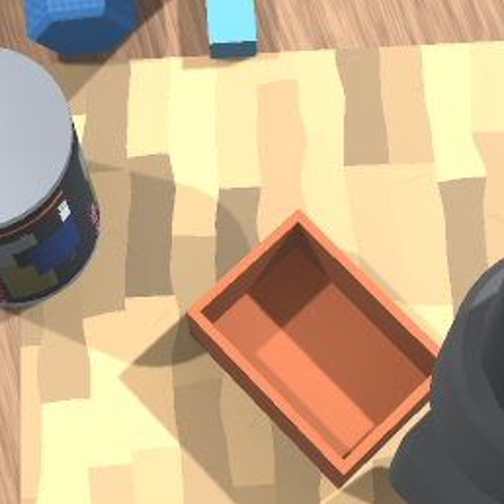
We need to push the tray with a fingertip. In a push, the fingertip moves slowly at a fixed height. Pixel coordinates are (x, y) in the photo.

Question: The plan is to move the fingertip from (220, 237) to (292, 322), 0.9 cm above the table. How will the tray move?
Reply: It slides along with almost no turn.
